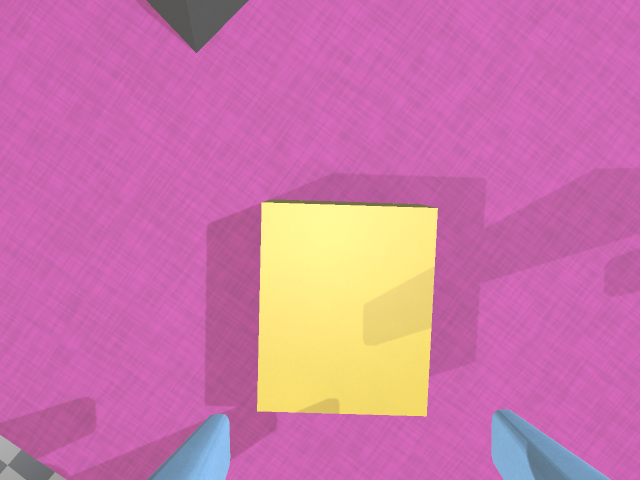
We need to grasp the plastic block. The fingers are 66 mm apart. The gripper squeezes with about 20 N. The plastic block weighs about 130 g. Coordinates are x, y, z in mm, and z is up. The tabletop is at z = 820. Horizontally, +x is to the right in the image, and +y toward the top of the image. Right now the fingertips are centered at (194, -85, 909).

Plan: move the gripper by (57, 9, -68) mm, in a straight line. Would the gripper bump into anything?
Yes

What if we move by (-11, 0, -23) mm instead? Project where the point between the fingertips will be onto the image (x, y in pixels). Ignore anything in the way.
(316, 402)

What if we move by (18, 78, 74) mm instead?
(579, 58)
